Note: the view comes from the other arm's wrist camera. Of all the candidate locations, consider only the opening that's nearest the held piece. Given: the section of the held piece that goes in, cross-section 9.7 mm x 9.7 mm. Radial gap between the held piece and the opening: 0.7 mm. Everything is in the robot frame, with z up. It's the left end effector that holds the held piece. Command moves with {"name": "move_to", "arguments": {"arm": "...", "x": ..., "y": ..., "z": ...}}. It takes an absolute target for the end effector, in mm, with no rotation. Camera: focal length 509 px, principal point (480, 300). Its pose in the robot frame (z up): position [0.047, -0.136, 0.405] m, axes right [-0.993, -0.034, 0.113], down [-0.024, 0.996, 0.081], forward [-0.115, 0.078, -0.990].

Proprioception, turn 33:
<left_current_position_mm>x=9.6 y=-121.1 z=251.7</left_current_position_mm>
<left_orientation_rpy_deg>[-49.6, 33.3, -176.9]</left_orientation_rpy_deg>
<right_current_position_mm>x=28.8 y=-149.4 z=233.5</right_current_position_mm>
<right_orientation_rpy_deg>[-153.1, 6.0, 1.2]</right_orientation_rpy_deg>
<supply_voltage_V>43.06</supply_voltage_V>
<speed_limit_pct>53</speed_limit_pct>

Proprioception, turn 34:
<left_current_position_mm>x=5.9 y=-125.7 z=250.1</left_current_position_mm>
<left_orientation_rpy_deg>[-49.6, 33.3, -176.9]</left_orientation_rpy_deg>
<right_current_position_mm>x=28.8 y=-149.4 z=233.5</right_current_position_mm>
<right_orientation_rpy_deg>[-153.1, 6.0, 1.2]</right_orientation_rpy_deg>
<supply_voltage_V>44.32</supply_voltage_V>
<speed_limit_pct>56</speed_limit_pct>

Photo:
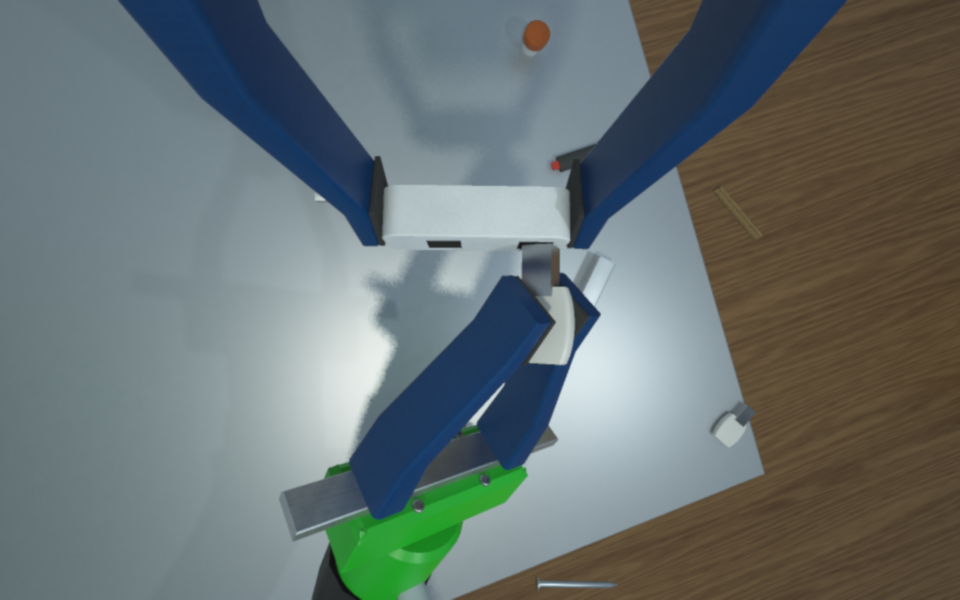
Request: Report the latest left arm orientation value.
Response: [-49.6, 33.3, -176.9]
